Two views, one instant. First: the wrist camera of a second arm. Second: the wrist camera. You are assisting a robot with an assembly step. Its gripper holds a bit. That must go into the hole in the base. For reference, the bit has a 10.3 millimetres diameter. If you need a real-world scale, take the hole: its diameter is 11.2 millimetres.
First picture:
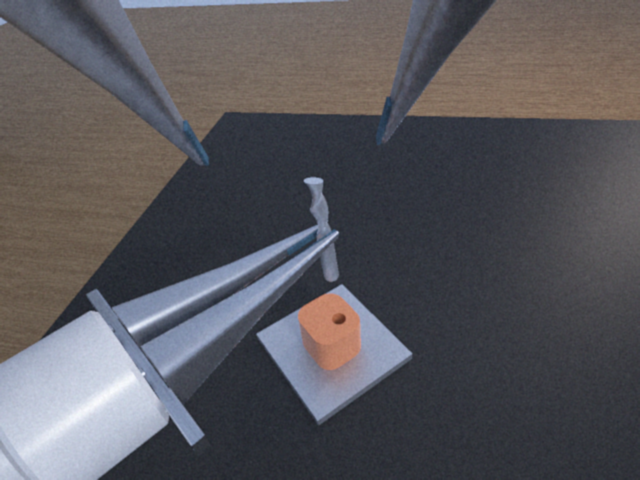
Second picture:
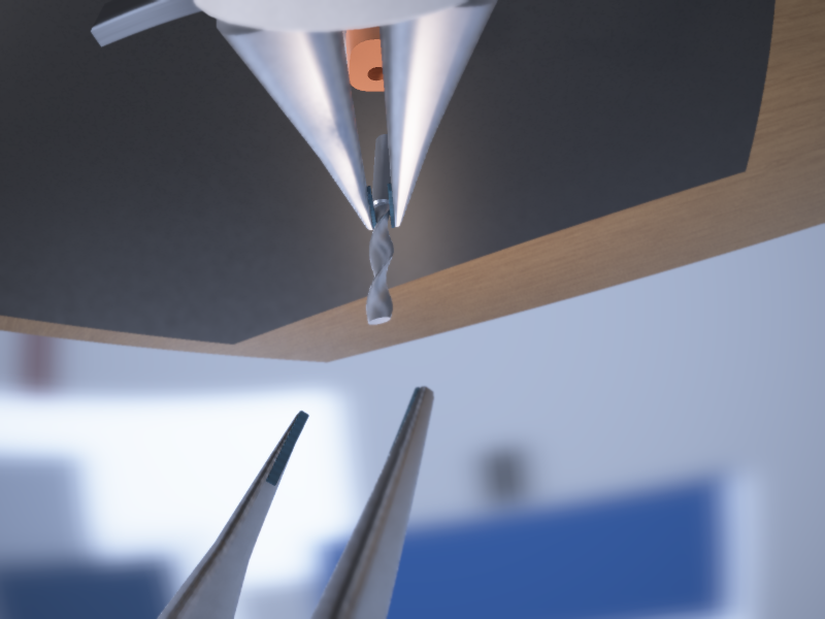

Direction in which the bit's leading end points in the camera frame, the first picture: [0.12, 0.59, 0.80]
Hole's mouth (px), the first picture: (338, 318)
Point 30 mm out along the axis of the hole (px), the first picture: (336, 293)
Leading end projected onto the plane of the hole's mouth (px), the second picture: (376, 69)
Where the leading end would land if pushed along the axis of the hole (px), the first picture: (335, 321)
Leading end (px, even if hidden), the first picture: (331, 275)
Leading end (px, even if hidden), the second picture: (386, 140)

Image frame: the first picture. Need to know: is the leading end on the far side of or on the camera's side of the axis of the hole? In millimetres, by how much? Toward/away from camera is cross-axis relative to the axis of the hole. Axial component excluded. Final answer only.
Camera's side, 2.5 mm

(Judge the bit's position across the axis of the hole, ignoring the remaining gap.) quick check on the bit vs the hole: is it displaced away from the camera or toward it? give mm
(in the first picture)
toward the camera, 2.5 mm
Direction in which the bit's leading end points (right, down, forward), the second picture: [0.00, -0.91, 0.42]
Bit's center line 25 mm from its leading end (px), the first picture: (327, 256)
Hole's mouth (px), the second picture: (377, 73)
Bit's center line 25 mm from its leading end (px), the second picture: (384, 177)

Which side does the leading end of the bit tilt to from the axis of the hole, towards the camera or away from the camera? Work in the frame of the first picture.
Away
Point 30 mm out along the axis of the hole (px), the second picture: (382, 112)
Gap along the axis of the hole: 51.9 mm

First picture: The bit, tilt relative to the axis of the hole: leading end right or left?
Right

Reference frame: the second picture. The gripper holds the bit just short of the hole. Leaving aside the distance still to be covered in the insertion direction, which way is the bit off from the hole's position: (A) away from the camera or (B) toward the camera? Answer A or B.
B

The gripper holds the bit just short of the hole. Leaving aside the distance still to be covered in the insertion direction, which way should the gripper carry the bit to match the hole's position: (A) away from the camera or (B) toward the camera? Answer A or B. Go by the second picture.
A
